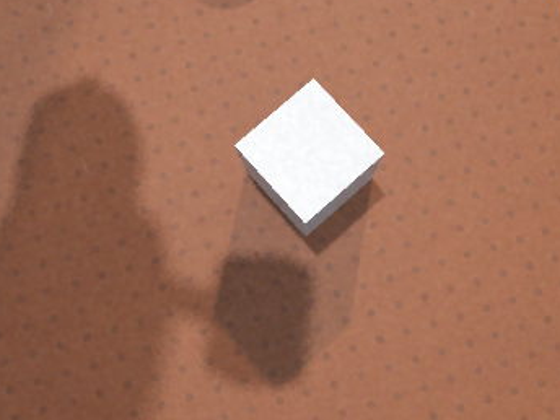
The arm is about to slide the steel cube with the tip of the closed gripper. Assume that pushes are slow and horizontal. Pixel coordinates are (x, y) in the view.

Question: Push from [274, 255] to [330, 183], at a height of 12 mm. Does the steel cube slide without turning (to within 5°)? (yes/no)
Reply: no
